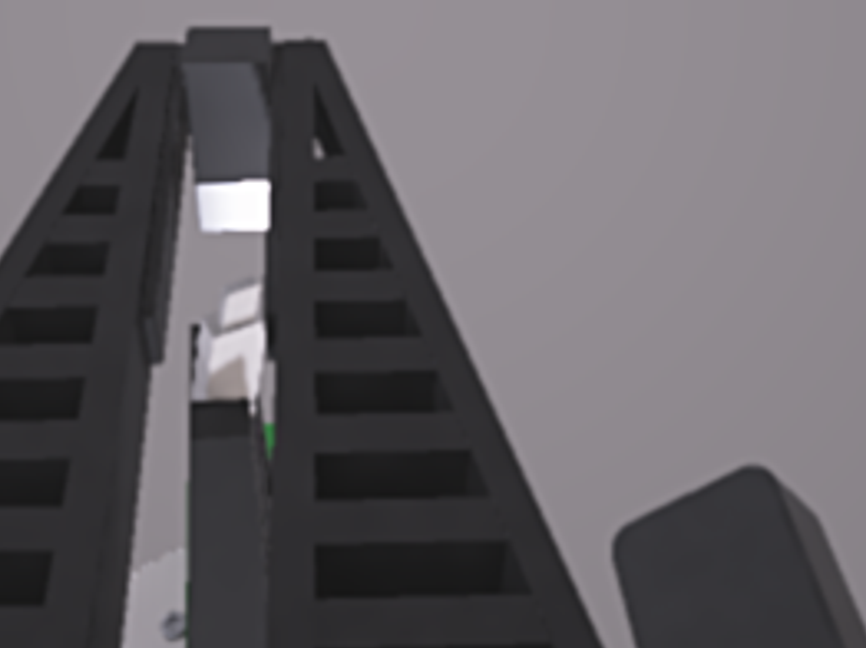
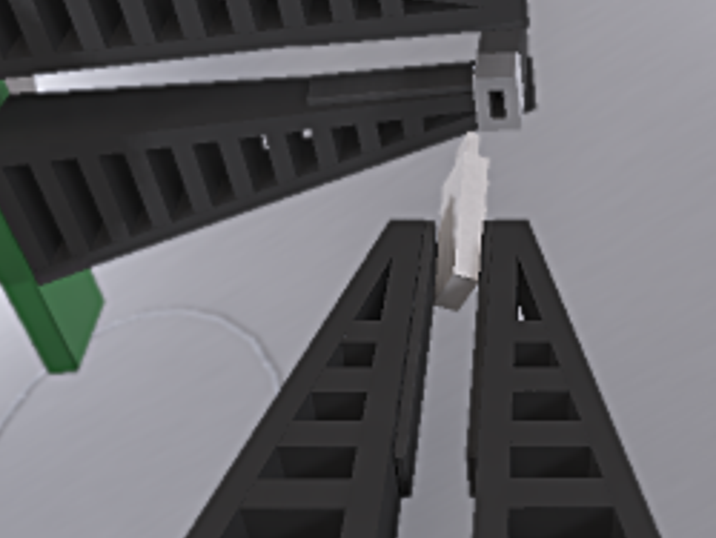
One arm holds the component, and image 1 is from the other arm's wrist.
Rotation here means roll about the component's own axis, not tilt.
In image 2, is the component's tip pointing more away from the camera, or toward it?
away
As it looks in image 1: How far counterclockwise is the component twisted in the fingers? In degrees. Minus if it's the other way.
26
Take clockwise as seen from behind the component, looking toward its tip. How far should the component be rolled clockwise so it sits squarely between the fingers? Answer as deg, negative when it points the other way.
-26
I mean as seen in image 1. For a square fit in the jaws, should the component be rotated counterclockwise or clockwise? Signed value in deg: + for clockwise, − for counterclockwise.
26
